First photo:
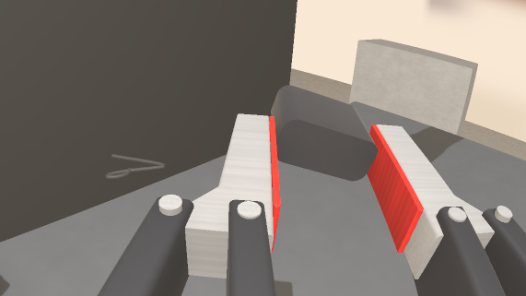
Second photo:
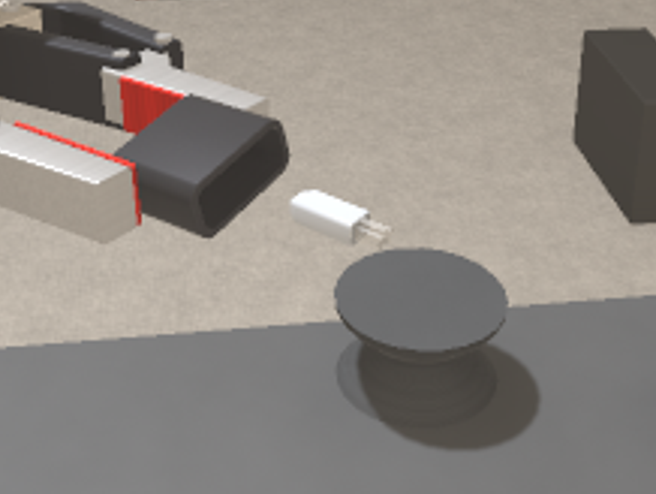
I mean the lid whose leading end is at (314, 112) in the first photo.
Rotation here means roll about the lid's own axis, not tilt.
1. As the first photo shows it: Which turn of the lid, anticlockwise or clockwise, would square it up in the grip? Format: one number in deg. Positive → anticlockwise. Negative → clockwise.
14
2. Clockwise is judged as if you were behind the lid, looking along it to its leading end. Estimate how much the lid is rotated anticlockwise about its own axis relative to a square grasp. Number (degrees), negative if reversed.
-14
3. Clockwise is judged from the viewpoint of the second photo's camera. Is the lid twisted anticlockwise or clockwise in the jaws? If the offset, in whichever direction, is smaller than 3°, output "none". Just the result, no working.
anticlockwise
